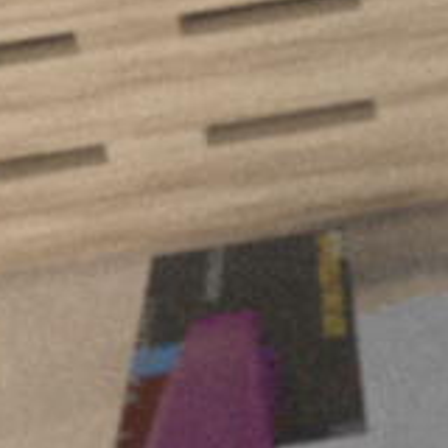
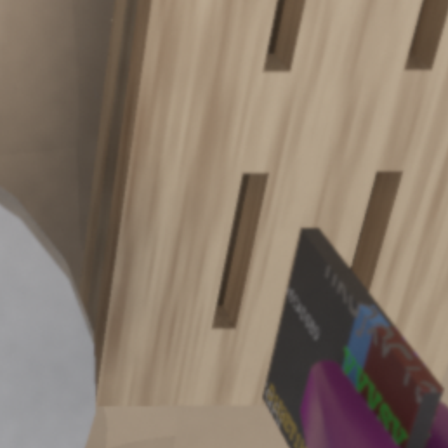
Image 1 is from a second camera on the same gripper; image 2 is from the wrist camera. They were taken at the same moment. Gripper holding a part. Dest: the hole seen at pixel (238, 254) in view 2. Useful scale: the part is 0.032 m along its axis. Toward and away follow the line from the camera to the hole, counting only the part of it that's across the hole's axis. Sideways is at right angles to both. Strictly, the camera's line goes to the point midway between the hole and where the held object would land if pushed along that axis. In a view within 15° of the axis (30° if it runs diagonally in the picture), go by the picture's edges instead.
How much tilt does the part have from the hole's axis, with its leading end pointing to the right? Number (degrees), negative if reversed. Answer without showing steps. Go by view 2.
-0.8
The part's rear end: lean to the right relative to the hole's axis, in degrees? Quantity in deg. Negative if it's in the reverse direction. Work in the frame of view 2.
0.8
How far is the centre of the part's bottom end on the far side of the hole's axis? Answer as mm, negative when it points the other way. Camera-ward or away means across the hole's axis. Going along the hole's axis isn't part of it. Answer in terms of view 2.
-6.6
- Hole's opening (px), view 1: (290, 123)
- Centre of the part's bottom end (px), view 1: (250, 246)
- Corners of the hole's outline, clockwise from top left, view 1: (202, 126), (374, 98), (377, 119), (206, 147)
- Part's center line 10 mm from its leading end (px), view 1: (247, 298)
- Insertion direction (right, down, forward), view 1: [-0.09, -0.38, 0.92]
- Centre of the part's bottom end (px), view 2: (288, 315)
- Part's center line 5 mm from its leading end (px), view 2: (303, 338)
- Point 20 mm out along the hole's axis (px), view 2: (285, 333)
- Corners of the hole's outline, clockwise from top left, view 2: (242, 172), (269, 172), (235, 329), (211, 329)
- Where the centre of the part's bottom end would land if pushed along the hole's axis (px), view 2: (228, 215)
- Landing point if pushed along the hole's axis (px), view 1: (251, 145)
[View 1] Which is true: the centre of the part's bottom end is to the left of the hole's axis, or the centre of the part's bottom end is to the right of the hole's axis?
Left
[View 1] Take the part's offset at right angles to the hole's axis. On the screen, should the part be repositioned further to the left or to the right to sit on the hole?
It should be repositioned further to the right.
